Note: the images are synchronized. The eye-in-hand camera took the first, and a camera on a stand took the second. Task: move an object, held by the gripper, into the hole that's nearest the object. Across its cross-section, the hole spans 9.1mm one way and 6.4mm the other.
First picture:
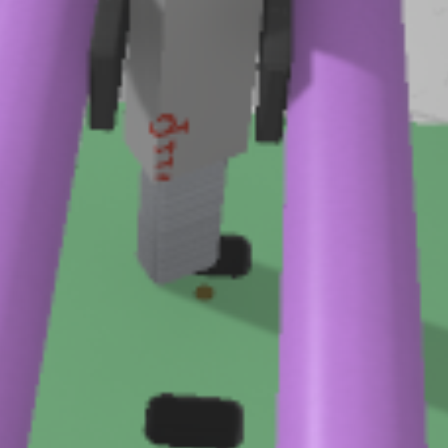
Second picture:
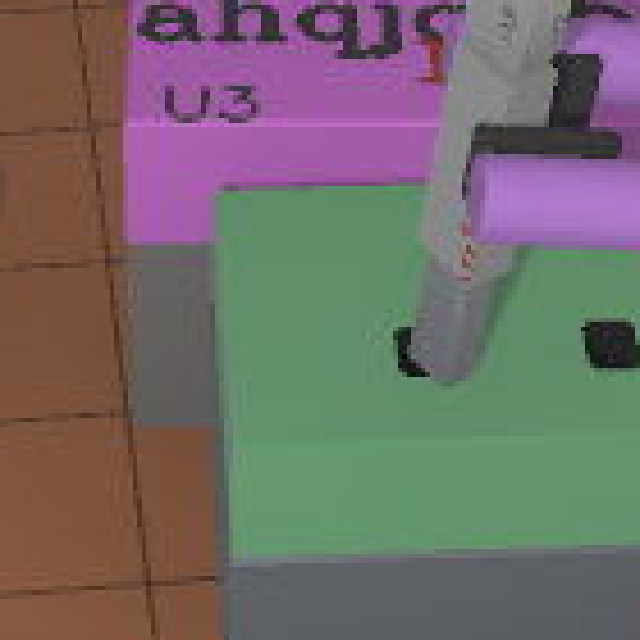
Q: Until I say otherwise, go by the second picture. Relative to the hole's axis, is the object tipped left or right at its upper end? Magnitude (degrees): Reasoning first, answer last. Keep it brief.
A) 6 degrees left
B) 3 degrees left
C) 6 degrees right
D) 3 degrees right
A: Leading end at (440, 364)
50 mm back along its center line: (507, 52)
If it were straight, that would be at (461, 50)
The difference has a component of 45.6 px right
At about 8.73 px/mm, that's 45.6 / 8.73 = 5.2 mm
Its upper end leans asin(5.2 / 50) = 6° that way, so its leading end points left
=> C
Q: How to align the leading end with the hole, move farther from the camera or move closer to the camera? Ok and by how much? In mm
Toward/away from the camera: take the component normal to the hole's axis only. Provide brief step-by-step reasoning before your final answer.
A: The second picture: leading end at (440, 364), hole at (422, 350)
The first picture: leading end at (176, 259), hole at (207, 253)
Let g be the gap along the axis, d the offset away from the second picture's camera, and s the offset to the right in the second picture
s ≈ 2.3 mm
In the second picture it looks -1.6 mm out along the axis: 0.73 g + 0.68 d = -1.6
In the first picture it looks -3.3 mm across the axis (right is positive): 0.99 d - 0.13 s = -3.3
Solving: g = 0.6 mm, d = -3.0 mm
=> 3.0 mm farther
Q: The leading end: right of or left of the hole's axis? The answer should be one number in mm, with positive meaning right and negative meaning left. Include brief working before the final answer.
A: Leading end at (440, 364), hole at (422, 350)
Gap along the axis ≈ 0.6 mm
Pushed straight in, it lands at (440, 367)
Its miss has a component of 18.1 px right
Scale that way ≈ 7.9 px/mm
Offset = 18.1 / 7.9 = 2.3 mm
=> 2.3
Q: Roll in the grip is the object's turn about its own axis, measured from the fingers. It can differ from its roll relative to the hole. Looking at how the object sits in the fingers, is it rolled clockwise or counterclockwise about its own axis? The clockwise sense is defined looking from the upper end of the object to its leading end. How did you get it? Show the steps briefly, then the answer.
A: Across its leading end, its midline runs from (421, 345) to (459, 383)
Square in the fingers, that would run from (436, 343) to (443, 386)
So it's rolled about 32° counterclockwise
=> Counterclockwise
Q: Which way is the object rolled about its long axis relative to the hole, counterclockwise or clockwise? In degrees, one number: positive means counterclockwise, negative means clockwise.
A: 32
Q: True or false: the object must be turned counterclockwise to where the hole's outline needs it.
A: False
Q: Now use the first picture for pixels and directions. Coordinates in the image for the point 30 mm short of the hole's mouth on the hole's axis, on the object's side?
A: (229, 43)
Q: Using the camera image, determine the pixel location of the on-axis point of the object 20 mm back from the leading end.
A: (185, 138)
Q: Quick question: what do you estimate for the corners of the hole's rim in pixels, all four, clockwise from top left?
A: (168, 230), (250, 237), (248, 277), (163, 270)
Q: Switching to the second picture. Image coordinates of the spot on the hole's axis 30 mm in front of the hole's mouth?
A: (434, 169)
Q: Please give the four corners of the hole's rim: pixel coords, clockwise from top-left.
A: (394, 327), (444, 326), (451, 374), (401, 375)
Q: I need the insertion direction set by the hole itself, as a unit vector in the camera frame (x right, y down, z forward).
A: [0.01, 0.77, 0.64]
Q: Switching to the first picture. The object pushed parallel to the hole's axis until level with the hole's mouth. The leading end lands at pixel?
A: (176, 262)
